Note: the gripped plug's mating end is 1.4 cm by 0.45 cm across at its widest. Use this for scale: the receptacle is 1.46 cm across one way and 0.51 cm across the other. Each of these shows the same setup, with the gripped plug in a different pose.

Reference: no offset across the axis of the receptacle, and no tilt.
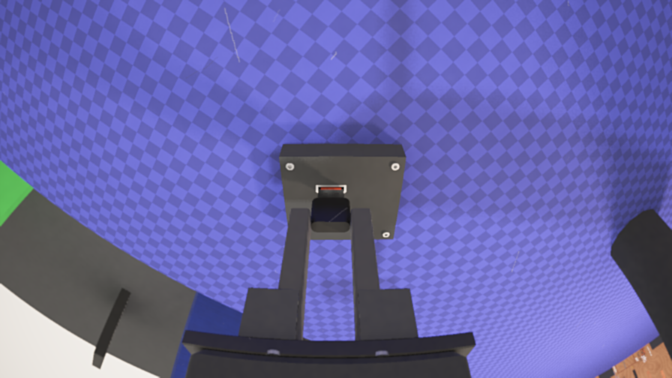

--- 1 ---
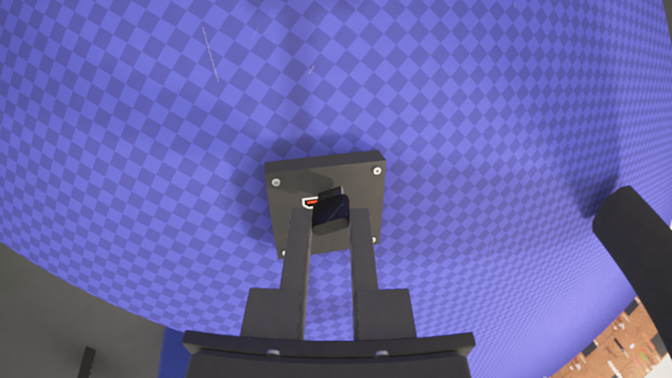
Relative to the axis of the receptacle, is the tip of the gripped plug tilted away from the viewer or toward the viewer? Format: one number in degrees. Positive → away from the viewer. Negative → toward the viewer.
-2
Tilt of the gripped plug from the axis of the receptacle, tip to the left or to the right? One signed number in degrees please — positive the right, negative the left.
13
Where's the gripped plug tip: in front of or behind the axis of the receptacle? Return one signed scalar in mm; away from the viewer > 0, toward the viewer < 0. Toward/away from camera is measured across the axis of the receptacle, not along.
-5
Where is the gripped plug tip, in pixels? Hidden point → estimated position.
(331, 192)
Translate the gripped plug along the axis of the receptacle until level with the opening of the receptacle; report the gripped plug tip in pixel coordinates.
(330, 190)

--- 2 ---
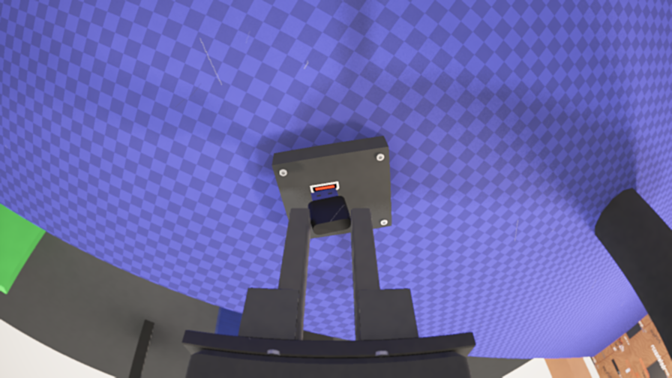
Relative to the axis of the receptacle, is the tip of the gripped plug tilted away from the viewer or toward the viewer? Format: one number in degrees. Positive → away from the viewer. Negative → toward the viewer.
0
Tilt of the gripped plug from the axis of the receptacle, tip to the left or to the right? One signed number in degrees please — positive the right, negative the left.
-5
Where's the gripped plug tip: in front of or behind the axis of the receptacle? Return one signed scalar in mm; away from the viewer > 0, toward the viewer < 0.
-6
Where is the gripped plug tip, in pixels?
(323, 193)
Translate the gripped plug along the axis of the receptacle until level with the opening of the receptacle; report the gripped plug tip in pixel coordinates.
(322, 180)

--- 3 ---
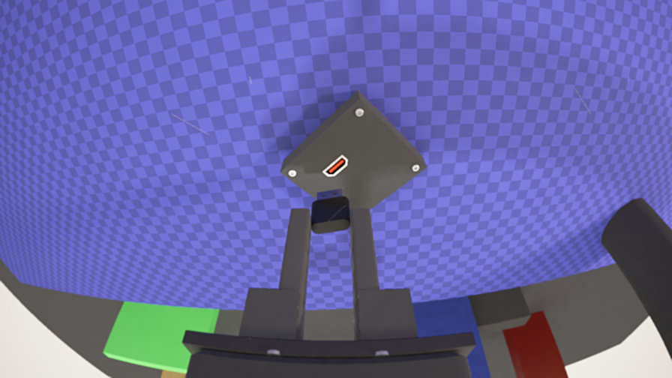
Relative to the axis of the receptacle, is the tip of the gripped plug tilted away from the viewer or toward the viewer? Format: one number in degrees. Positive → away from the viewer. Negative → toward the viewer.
2
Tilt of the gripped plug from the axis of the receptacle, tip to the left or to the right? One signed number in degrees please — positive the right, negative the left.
-1
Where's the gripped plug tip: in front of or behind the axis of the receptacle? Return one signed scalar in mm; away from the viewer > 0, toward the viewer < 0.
4
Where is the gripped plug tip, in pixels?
(330, 193)
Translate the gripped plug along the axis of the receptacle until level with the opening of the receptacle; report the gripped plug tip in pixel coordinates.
(330, 172)

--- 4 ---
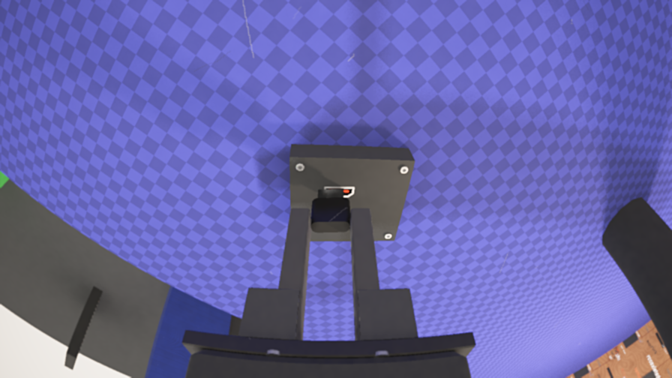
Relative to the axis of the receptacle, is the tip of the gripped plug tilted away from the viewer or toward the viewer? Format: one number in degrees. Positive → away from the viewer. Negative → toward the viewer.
1
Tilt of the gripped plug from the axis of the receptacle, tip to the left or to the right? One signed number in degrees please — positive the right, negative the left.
4
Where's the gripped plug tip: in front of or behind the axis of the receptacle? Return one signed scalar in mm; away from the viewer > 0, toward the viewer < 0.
-1
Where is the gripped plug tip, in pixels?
(331, 192)
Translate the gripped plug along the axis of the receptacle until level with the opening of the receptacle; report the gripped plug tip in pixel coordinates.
(331, 191)

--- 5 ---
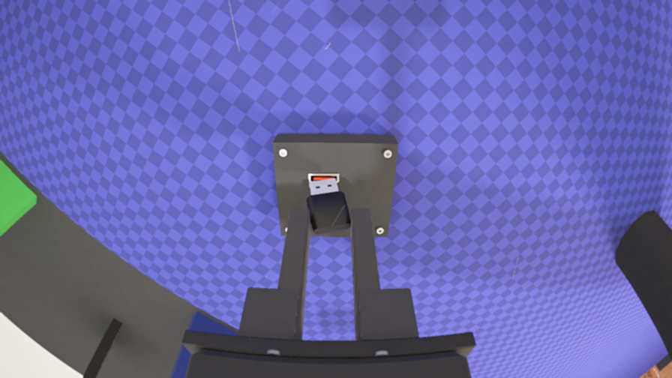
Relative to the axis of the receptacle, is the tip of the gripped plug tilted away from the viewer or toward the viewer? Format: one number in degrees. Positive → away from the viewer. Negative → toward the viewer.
-28
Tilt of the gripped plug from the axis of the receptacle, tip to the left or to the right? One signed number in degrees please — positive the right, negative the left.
-14
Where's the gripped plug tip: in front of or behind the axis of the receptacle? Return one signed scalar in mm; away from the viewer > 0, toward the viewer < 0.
-2
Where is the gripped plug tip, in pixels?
(322, 182)
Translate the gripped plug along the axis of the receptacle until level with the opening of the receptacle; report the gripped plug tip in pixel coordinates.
(322, 176)

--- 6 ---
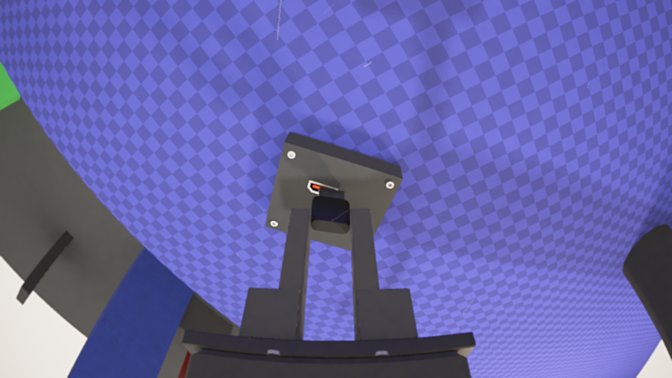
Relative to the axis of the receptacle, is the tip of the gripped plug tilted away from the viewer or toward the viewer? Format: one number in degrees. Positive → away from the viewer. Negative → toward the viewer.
-2
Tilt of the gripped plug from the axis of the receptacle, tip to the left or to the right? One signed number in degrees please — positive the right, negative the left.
-5
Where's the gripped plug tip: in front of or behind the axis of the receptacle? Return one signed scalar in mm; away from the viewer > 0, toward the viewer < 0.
-1
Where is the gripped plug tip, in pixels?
(331, 192)
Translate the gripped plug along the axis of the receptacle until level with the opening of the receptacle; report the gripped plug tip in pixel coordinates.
(331, 189)

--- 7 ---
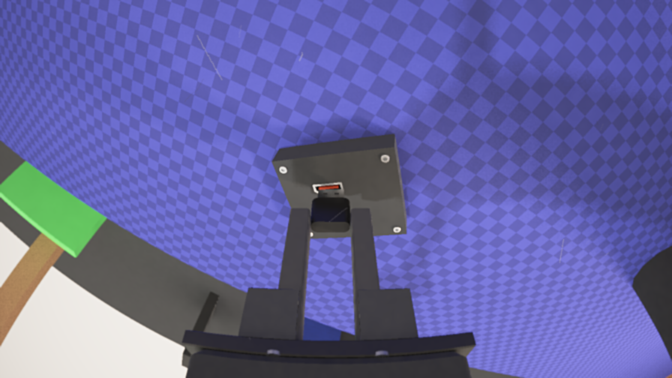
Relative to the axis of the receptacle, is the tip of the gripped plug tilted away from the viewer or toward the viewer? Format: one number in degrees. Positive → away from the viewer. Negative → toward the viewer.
4
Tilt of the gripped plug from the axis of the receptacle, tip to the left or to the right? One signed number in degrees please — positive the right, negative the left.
-9
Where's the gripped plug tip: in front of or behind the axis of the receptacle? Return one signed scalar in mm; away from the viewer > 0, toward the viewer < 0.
0
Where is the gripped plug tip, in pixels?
(331, 192)
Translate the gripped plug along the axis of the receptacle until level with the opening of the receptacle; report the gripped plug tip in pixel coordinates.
(331, 190)
